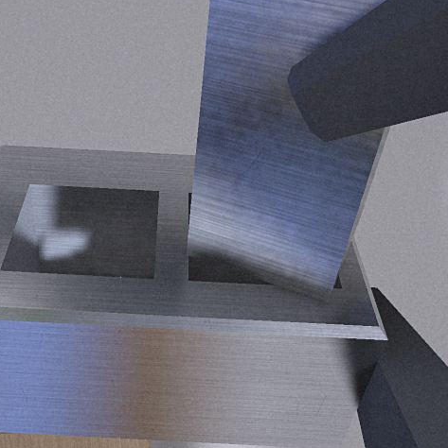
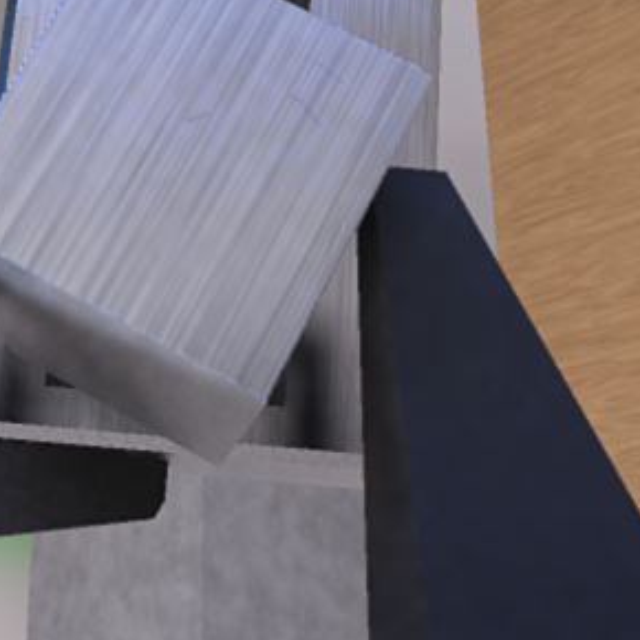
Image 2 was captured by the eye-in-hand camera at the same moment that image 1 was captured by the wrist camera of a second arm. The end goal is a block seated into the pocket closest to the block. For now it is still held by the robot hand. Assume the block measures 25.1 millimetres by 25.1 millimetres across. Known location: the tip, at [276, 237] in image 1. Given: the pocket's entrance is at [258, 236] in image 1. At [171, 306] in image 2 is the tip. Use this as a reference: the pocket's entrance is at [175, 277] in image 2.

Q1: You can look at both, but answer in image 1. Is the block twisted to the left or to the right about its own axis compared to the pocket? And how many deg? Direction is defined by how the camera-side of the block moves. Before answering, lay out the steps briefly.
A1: Across its tip, its midline runs from [212, 217] to [344, 258]
Matched to the pocket, that would run from [208, 233] to [345, 240]
So it's rolled about 24° to the left
So: 24° left
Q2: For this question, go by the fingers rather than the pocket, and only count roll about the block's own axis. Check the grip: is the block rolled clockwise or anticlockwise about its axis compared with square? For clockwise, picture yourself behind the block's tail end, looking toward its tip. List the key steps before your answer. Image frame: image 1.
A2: Across its tip, its midline runs from [212, 217] to [344, 258]
Square in the fingers, that would run from [208, 233] to [345, 240]
So it's rolled about 24° clockwise
So: clockwise
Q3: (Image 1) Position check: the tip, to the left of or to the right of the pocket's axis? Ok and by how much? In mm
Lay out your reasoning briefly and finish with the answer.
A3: Tip at [276, 237], pocket at [258, 236]
Gap along the axis ≈ 0.2 mm
Pushed straight in, it lands at [276, 237]
Its miss has a component of 17.8 px to the right
Scale that way ≈ 5.55 px/mm
Offset = 17.8 / 5.55 = 3.2 mm
So: 3.2 mm right
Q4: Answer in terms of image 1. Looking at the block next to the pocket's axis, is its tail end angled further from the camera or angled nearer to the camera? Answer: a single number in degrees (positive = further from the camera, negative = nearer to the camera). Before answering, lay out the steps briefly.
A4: Tip at [276, 237]
30 mm back along its center line: [311, 80]
If it were straight, that would be at [311, 80]
The difference has a component of 0.0 px nearer to the camera
At about 2.8 px/mm, that's 0.0 / 2.8 = 0.0 mm
Its tail end leans asin(0.0 / 30) = 0° that way
So: 0
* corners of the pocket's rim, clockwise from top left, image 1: [188, 192], [317, 199], [342, 288], [188, 280]
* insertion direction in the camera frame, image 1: [-0.04, 0.74, 0.67]
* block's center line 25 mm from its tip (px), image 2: [176, 258]
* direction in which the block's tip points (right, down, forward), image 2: [-0.04, 0.31, 0.95]
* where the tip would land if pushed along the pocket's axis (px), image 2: [171, 307]
